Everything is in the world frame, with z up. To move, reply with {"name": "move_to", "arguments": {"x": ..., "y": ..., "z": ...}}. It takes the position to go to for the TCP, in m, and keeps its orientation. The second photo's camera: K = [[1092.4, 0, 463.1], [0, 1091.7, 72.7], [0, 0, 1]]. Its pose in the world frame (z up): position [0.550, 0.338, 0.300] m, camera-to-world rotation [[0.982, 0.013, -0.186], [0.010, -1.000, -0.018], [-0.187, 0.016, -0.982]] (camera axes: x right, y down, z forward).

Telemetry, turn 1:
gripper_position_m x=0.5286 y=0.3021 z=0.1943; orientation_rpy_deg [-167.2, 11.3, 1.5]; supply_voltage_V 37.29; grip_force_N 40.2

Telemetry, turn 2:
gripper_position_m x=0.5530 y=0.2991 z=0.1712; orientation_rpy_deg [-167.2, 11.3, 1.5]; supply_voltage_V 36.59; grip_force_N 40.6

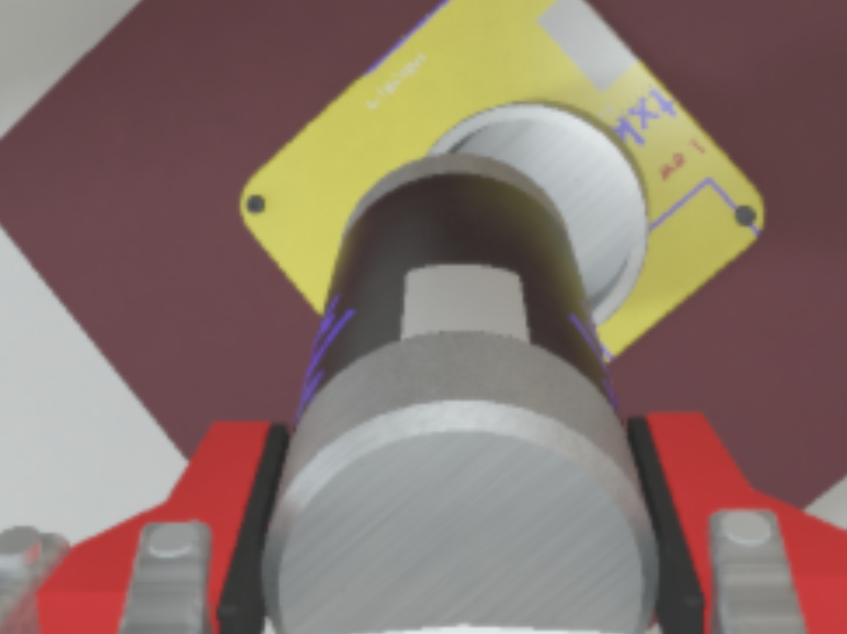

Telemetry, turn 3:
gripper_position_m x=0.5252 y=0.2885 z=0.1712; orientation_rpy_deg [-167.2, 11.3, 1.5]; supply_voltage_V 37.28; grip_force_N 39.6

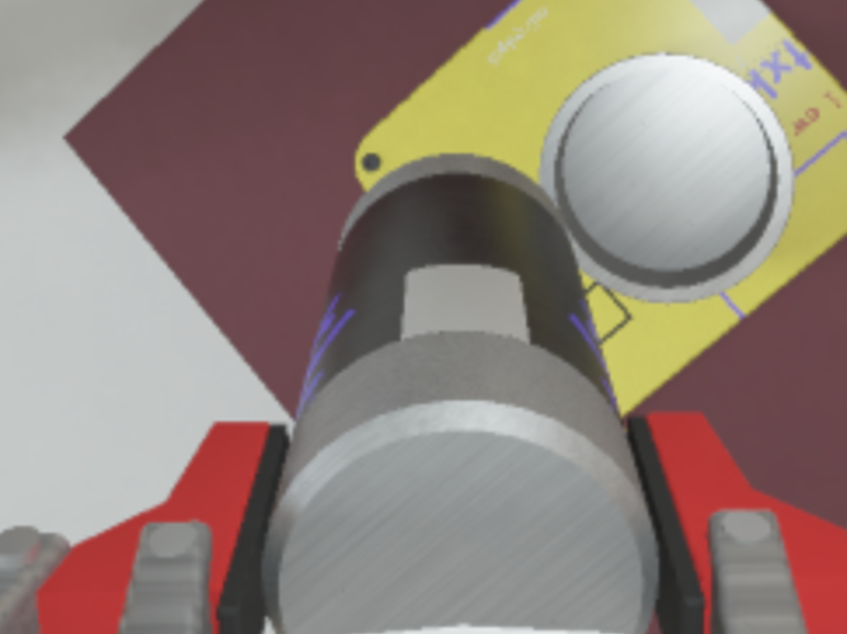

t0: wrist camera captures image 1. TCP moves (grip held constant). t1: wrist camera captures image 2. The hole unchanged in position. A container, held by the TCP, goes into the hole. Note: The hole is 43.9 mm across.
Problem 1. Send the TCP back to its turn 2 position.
{"name": "move_to", "arguments": {"x": 0.5530, "y": 0.2991, "z": 0.1712}}
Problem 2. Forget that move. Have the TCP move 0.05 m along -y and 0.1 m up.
{"name": "move_to", "arguments": {"x": 0.5252, "y": 0.2385, "z": 0.2712}}
